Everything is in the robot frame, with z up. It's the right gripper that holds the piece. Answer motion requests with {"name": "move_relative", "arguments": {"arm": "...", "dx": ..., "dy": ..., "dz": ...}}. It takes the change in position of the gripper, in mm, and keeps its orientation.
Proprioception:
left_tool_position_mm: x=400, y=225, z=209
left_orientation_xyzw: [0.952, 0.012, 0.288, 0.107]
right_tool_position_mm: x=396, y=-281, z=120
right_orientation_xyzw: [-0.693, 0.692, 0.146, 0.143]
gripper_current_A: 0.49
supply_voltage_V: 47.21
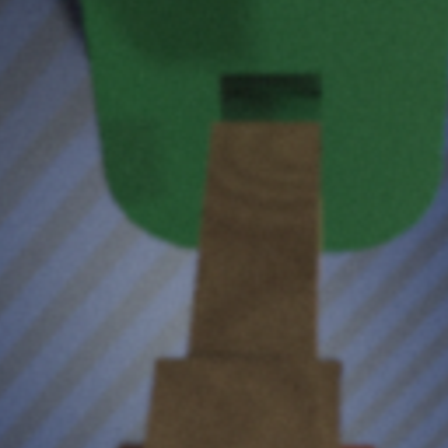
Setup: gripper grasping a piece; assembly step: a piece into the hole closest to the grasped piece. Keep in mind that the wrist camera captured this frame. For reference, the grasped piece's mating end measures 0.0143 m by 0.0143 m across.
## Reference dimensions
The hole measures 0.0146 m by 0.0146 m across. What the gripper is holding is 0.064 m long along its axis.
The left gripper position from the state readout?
x=400, y=225, z=209
